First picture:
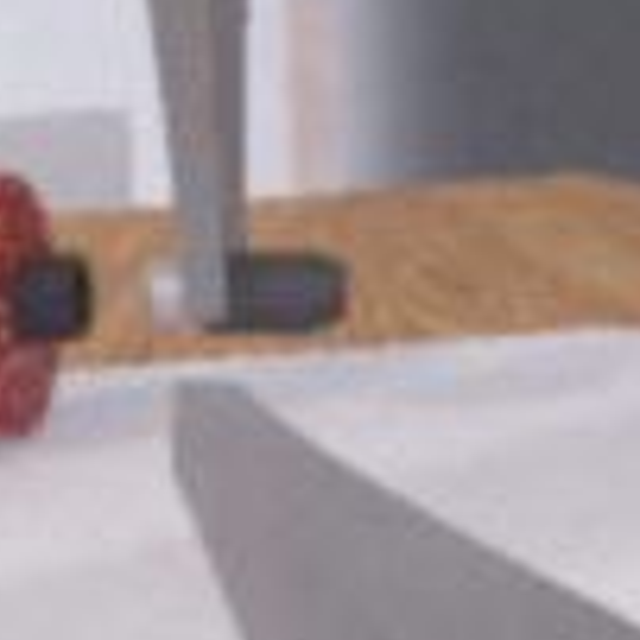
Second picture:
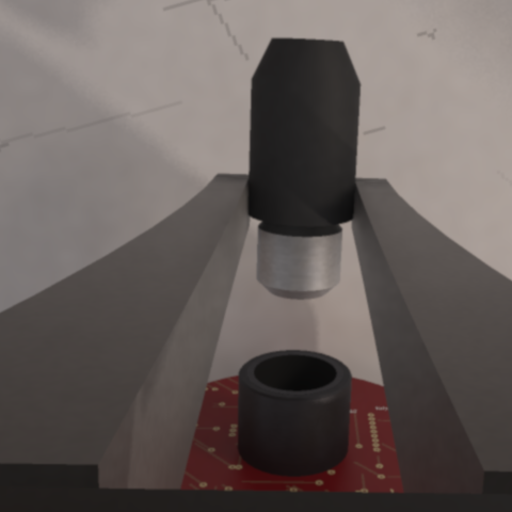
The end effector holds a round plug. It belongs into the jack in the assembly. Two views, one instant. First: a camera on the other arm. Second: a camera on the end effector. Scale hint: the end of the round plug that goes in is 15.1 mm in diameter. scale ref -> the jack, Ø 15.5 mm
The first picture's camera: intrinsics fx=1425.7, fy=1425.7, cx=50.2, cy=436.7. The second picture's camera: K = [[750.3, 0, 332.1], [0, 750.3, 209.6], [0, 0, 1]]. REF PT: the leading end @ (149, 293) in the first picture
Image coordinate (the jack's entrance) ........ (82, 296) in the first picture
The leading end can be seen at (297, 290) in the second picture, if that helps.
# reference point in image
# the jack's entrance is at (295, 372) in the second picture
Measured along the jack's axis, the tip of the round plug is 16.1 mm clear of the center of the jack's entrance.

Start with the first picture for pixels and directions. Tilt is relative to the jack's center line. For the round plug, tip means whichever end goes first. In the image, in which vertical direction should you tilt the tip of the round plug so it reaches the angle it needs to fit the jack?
Down

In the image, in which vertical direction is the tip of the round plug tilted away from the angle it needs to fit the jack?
Up

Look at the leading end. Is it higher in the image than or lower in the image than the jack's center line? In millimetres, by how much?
0 mm

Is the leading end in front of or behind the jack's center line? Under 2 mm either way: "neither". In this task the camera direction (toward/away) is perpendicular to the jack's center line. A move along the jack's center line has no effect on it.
neither
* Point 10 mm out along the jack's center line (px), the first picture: (124, 294)
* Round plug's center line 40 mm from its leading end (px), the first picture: (325, 292)
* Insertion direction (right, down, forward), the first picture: [-0.95, 0.01, 0.31]
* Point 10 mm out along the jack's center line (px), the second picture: (296, 321)
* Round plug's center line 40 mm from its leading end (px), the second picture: (306, 65)
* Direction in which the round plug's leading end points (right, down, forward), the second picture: [-0.05, 0.98, 0.19]
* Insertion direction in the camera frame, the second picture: [-0.04, 0.97, 0.23]
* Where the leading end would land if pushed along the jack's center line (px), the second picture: (295, 372)
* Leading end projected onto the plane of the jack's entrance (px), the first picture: (82, 296)

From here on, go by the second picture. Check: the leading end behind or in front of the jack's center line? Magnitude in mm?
0 mm

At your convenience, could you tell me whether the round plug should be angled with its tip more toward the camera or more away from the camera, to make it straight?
Away

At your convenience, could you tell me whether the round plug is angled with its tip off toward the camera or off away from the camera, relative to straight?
Toward
